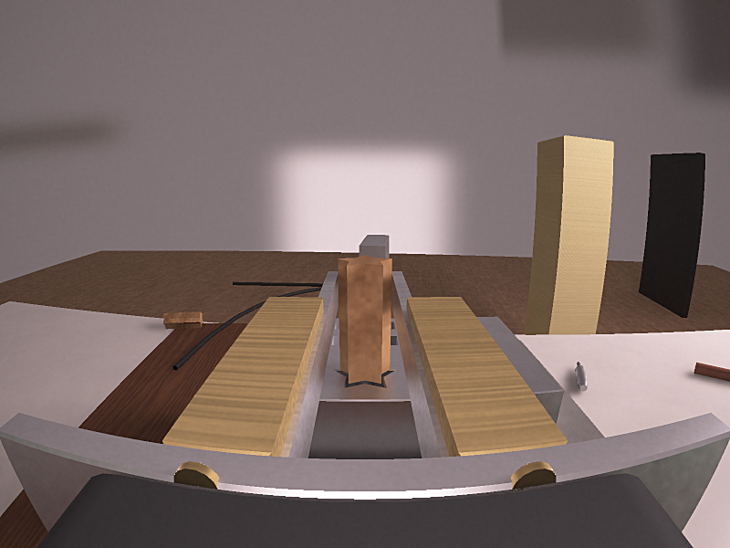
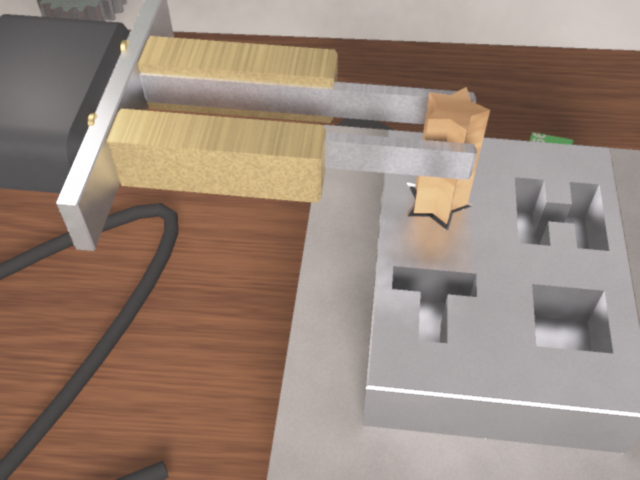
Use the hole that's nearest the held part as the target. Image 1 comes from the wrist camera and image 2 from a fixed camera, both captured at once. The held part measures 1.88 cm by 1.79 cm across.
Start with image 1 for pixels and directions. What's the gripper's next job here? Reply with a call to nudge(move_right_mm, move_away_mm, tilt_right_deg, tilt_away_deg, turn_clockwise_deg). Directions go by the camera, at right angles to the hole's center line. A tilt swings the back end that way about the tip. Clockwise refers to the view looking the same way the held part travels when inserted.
nudge(0.0, -0.5, 0, 0, 0)
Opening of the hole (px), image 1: (365, 374)
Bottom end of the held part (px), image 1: (364, 373)
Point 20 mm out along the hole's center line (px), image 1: (365, 324)
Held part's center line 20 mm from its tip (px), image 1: (364, 323)
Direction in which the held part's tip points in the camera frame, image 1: [0.00, 0.97, 0.24]
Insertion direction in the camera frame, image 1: [0.00, 0.97, 0.24]
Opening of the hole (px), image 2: (436, 202)
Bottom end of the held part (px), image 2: (438, 201)
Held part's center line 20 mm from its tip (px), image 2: (445, 161)
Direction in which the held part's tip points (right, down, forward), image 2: [-0.01, 0.61, 0.79]
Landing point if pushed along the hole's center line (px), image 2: (438, 202)
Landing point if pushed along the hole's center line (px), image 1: (364, 373)
